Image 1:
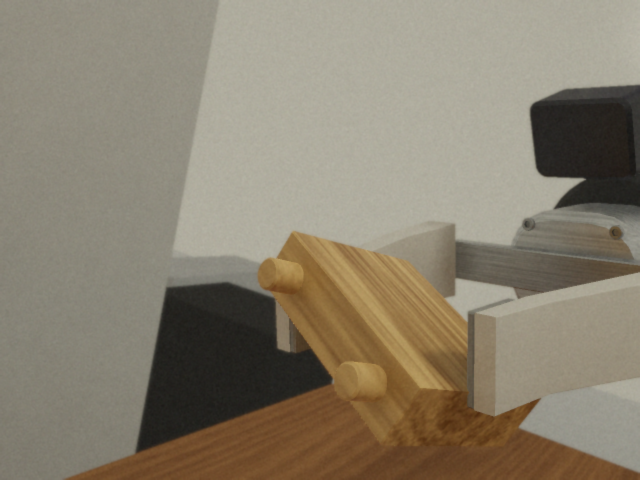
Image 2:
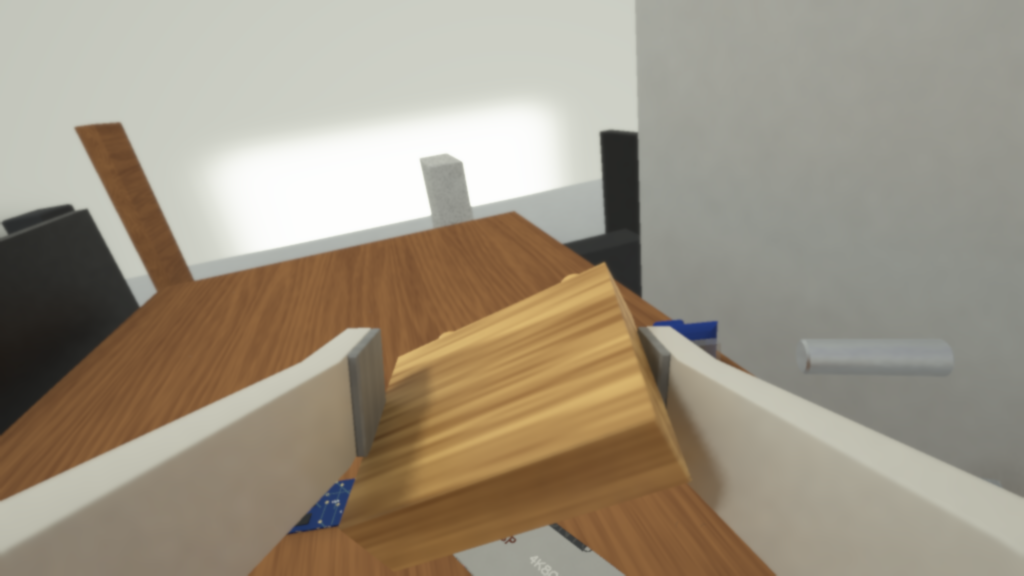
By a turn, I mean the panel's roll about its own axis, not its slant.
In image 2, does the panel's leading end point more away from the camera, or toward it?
away
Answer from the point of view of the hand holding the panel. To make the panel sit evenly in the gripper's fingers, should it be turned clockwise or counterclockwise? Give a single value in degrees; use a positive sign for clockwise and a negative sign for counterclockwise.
29
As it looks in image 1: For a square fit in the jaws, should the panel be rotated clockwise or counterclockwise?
counterclockwise
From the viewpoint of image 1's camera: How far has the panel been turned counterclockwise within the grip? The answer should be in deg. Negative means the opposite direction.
-29
